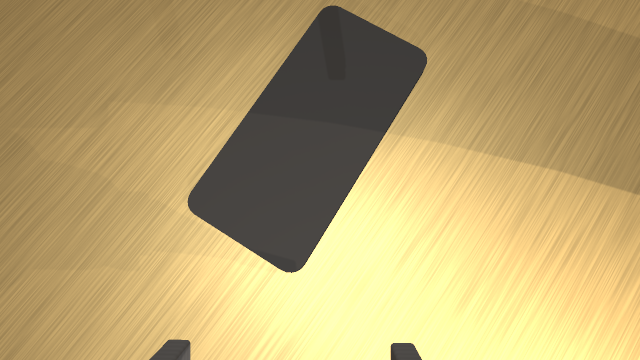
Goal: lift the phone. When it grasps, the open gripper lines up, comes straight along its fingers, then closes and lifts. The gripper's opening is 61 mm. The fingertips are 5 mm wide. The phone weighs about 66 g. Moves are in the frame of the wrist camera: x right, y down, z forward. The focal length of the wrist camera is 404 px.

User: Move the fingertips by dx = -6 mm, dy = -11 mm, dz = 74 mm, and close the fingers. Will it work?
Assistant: No.

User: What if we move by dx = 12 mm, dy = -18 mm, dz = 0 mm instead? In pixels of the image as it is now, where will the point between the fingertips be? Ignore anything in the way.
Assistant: (328, 294)

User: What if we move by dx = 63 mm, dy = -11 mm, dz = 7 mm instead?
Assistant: (487, 311)
